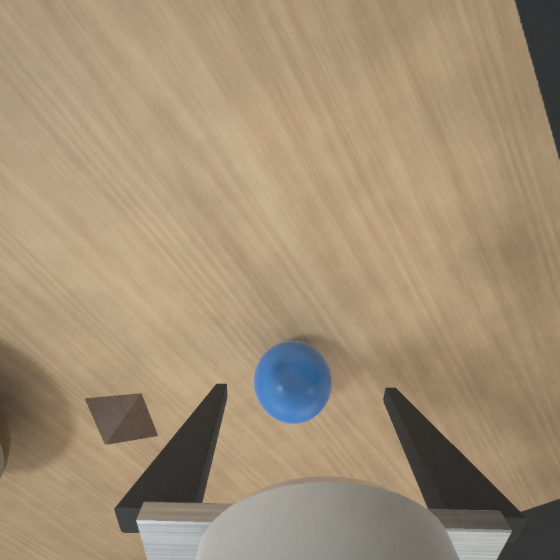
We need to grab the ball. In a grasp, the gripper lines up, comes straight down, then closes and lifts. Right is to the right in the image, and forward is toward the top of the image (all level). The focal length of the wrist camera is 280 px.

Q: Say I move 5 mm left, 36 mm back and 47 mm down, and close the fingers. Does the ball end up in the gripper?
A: Yes.
